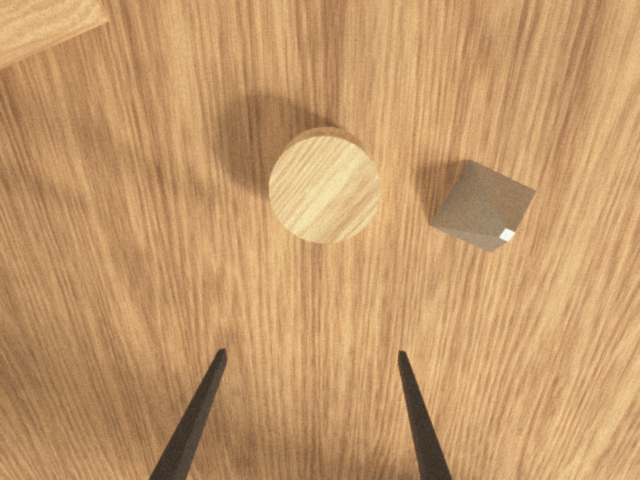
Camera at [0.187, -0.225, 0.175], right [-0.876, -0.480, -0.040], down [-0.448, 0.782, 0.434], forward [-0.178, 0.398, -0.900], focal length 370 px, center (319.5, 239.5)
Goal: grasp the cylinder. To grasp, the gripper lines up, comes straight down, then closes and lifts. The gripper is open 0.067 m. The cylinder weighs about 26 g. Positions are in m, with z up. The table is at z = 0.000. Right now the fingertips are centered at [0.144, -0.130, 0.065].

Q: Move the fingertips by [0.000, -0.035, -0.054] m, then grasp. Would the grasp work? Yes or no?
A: No
